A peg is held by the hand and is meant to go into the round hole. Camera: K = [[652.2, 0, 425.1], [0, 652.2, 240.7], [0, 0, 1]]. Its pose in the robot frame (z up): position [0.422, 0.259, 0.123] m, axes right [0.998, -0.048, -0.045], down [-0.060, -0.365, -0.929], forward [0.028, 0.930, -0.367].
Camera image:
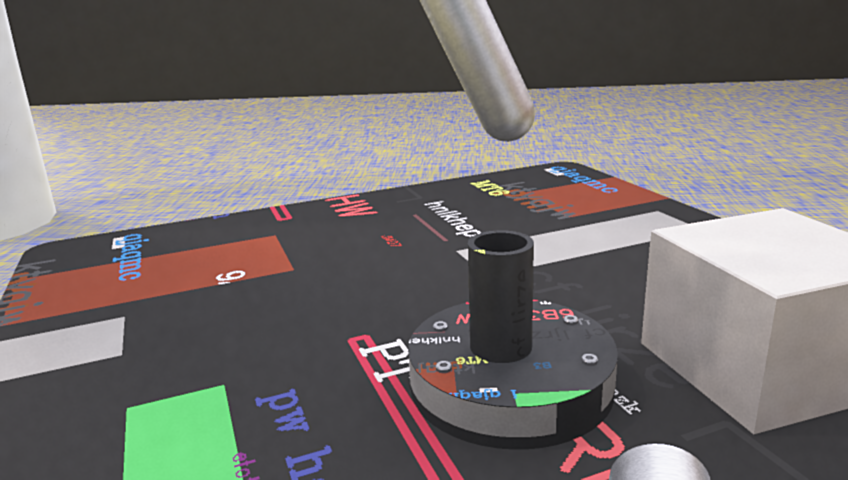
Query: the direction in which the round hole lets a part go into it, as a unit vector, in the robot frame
[0.00, 0.00, -1.00]
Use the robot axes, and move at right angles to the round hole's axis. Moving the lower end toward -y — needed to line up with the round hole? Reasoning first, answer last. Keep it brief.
Move to the right ≈ -5.2 mm, along [0.99, -0.17, 0.00]
Move further from the camera ≈ -3.7 mm, along [0.17, 0.99, 0.00]
y: -5.2 × -0.17 + -3.7 × 0.99 = -2.8 mm
Final answer: Yes
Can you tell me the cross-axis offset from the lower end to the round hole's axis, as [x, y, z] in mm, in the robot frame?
[-5.7, -2.8, 0.0]
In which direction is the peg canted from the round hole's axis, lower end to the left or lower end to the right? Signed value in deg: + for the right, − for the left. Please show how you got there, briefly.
Lower end at (518,137)
30 mm back along its center line: (471,40)
If it were straight, that would be at (519,26)
The difference has a component of 47.9 px to the left
At about 3.74 px/mm, that's 47.9 / 3.74 = 12.8 mm
Its back end leans asin(12.8 / 30) = 25° that way, so its lower end points to the right
Final answer: +25
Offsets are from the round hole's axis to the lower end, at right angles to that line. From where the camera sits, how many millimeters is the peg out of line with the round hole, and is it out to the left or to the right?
5.2 mm, to the right
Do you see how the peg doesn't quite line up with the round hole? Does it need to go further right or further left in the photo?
It needs to go further left.
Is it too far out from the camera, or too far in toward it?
Too far out from the camera, 3.7 mm.
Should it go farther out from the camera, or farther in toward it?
Farther in toward the camera, 3.7 mm.
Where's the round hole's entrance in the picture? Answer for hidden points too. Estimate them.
(500,242)
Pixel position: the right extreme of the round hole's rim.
(527,242)
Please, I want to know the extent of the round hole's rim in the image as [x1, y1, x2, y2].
[474, 232, 527, 252]
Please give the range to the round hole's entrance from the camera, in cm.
19.5 cm
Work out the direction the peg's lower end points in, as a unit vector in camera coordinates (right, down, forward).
[0.47, 0.84, 0.29]
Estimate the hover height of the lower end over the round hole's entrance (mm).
30.5 mm
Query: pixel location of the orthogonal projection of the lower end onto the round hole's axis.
(500,141)
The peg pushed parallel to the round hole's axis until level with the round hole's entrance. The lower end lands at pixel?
(518,237)
